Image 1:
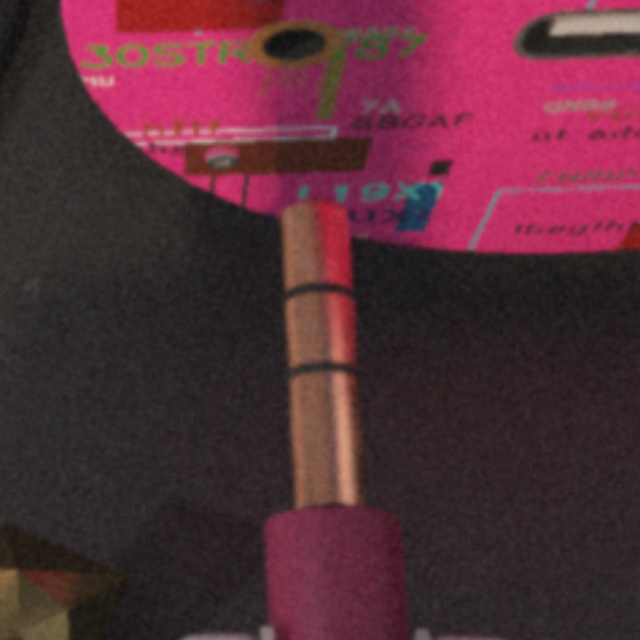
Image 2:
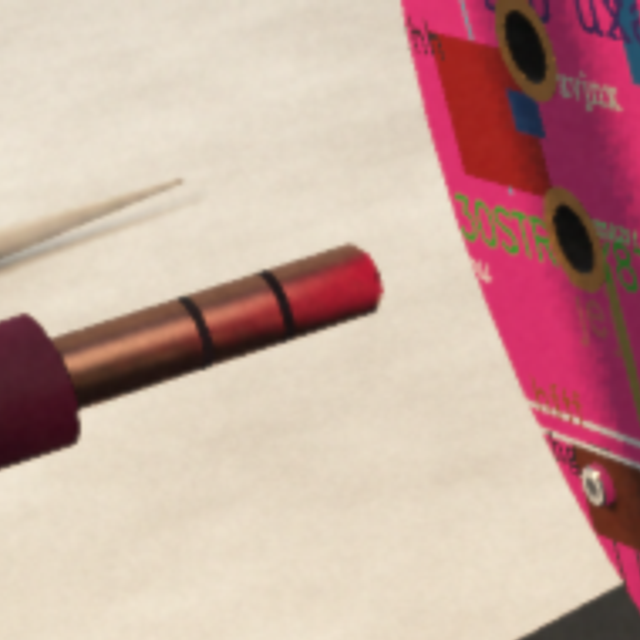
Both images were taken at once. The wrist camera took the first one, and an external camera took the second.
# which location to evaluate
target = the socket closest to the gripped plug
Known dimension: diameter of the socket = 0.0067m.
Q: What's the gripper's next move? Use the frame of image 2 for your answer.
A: Tilt the gripped plug's rear end 2° toward the bottom of the picture, pivoting on its tip. Move the gripped plug 3.3 mm toward the bottom of the picture and 0.9 mm further from the camera. Then push it straight in.
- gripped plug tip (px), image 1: (313, 207)
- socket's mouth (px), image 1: (294, 44)
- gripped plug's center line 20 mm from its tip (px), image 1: (325, 410)
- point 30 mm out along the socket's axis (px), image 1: (320, 319)
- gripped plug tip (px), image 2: (370, 275)
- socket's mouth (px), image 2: (574, 239)
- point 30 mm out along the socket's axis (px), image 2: (280, 351)
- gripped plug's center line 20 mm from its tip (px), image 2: (158, 344)
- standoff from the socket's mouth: 19.9 mm
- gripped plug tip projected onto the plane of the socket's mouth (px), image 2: (564, 203)
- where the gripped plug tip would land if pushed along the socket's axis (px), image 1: (295, 27)
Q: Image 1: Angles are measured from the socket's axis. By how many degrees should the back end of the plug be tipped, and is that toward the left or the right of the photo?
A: 2°, toward the right.
